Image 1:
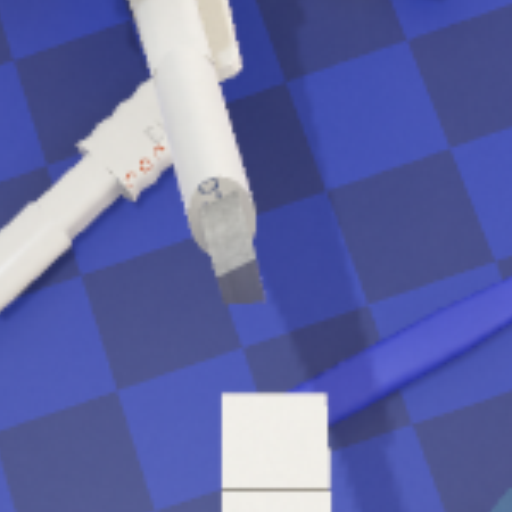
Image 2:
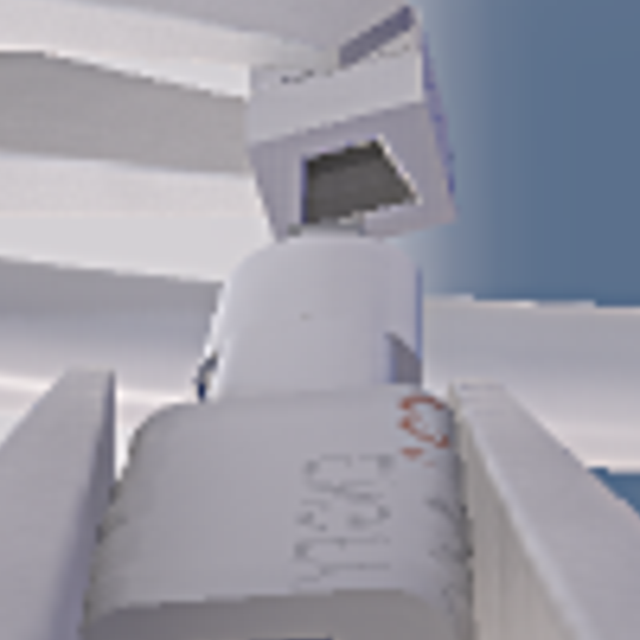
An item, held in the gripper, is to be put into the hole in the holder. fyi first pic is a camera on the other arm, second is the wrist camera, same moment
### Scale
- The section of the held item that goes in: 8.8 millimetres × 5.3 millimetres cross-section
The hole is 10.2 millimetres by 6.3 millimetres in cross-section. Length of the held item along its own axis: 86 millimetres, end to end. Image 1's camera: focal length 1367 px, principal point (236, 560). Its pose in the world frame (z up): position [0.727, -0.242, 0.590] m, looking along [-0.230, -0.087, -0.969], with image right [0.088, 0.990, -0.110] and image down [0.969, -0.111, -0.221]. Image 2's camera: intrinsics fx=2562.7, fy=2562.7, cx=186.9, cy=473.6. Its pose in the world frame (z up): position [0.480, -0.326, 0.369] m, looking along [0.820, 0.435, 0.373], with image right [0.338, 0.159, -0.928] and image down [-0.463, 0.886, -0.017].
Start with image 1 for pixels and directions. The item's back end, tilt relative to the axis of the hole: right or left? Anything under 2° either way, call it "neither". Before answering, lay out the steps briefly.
Tip at (240, 285)
50 mm back along its center line: (169, 23)
If it were straight, that would be at (240, 13)
The difference has a component of 70.6 px left
At about 7.07 px/mm, that's 70.6 / 7.07 = 10.0 mm
Its back end leans asin(10.0 / 50) = 12° that way, so its tip points right
Answer: Left
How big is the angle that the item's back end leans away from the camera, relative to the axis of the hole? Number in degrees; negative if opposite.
1
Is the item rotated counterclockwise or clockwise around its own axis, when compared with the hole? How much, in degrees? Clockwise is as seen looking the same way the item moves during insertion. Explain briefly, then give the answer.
Across its tip, its midline runs from (220, 291) to (261, 280)
Matched to the hole, that would run from (219, 289) to (261, 282)
So it's rolled about 10° clockwise
Answer: Clockwise, 10°
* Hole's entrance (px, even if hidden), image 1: (272, 434)
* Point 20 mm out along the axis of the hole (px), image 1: (270, 300)
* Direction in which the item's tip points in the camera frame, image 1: [0.20, 0.84, -0.50]
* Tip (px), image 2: (327, 253)
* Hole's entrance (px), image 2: (351, 183)
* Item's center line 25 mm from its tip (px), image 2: (315, 338)
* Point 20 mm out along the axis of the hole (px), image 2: (353, 283)
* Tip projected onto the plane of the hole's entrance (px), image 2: (328, 148)
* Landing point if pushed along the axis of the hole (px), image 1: (241, 428)
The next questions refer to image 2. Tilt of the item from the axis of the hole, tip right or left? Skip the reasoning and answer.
Right
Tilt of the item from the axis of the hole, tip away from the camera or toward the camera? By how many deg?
Away, 11°
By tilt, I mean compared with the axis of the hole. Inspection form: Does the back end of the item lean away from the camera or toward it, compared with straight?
The back end leans 11° toward the camera.
